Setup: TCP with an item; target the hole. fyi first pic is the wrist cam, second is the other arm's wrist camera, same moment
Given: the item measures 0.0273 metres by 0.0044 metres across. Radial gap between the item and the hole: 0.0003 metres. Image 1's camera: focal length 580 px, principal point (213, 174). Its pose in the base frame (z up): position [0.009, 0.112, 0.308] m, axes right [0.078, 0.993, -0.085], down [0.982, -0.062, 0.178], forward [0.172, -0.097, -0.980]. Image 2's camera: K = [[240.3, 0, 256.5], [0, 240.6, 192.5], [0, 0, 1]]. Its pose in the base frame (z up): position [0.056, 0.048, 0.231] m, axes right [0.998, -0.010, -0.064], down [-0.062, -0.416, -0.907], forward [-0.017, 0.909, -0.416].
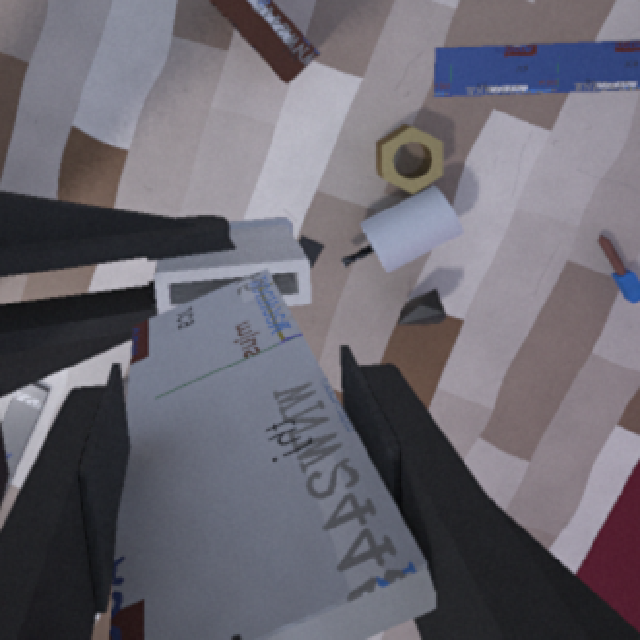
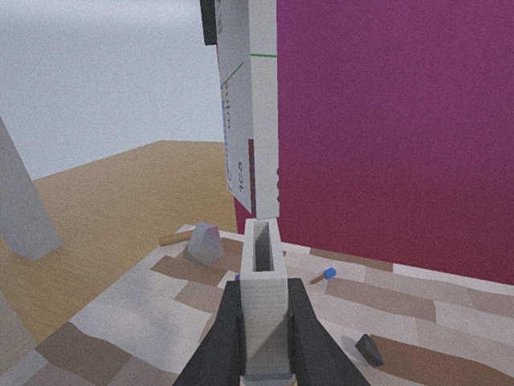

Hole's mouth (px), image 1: (233, 288)
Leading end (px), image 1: (204, 306)
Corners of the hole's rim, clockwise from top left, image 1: (167, 283), (297, 271), (298, 293), (169, 305)
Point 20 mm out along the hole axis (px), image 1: (243, 330)
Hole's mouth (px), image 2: (262, 241)
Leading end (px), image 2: (247, 200)
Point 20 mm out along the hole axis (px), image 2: (258, 170)
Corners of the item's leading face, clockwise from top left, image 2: (227, 189), (242, 187), (279, 217), (256, 220)
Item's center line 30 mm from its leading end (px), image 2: (241, 59)
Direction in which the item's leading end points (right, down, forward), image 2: [0.04, 0.97, 0.24]
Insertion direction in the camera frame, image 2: [0.05, 0.96, 0.29]
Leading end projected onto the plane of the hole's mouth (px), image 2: (251, 254)
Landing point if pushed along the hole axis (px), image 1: (201, 278)
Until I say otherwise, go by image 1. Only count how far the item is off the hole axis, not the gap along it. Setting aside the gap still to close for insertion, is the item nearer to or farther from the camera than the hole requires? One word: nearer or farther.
nearer
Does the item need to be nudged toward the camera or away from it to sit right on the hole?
Away from it
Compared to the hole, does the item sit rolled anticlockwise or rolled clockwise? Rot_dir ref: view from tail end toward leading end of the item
Anticlockwise
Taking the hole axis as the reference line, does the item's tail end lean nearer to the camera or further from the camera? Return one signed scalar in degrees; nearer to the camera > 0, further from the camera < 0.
-1
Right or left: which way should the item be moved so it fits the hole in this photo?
right
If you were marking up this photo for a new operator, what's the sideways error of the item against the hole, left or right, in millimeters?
Left, 6.4 mm
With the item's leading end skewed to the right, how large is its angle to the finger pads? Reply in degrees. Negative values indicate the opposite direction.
-5
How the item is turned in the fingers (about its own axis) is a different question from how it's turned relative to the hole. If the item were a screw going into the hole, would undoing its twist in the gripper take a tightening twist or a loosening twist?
It would take a tightening twist of 18 degrees.
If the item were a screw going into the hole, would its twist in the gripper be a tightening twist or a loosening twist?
It would be a loosening twist of 18 degrees.
